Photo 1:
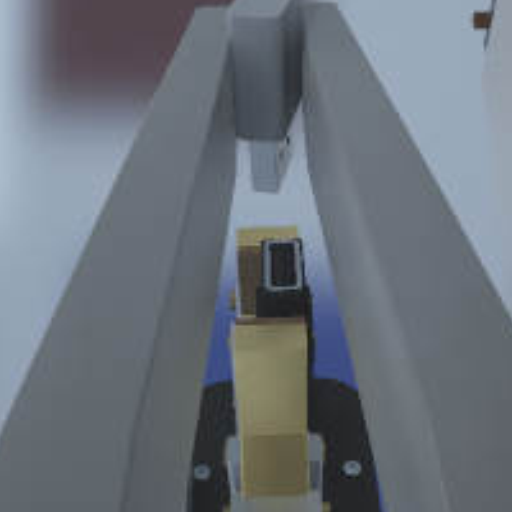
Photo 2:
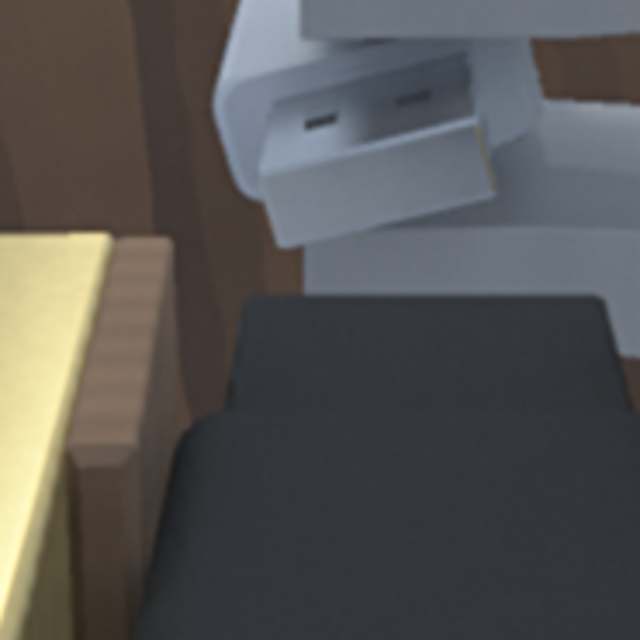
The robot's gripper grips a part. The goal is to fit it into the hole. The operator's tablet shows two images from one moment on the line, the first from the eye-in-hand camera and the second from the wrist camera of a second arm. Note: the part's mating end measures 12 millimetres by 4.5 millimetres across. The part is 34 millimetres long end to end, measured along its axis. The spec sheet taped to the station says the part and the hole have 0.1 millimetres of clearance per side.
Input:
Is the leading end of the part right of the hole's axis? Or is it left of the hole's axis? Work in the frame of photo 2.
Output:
Left
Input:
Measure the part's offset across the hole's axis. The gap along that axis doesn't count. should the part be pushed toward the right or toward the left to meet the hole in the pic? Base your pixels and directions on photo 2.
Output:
toward the right
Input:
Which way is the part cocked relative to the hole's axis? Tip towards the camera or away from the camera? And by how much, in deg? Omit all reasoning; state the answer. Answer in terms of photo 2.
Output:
0.1 degrees away
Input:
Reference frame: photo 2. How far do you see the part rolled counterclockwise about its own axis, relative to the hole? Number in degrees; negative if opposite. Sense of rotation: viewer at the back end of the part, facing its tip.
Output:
-14.8
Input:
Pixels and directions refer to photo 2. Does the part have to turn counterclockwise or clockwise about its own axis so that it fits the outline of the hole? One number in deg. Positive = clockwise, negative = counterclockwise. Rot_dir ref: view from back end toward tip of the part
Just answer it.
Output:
-14.8
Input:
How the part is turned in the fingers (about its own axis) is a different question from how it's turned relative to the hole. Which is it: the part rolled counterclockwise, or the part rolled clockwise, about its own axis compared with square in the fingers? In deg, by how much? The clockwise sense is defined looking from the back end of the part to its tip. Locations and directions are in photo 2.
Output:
14.8 degrees clockwise
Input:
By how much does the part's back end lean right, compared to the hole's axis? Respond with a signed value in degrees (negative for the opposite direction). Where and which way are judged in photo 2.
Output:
0.0
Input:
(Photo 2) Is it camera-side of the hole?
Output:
Yes.
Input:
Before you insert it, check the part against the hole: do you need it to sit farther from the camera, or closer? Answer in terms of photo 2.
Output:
Farther
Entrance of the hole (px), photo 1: (282, 264)
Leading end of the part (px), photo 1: (273, 173)
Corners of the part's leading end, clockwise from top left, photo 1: (268, 153), (293, 155), (277, 195), (251, 192)
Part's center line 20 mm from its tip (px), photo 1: (269, 71)
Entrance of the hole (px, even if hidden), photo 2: (424, 376)
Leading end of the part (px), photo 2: (377, 185)
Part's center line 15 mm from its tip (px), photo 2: (378, 93)
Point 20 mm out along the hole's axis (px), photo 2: (416, 201)
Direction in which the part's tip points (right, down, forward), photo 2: [-0.03, 0.19, -0.98]
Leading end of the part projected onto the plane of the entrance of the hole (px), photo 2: (375, 349)
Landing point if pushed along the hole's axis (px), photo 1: (275, 257)
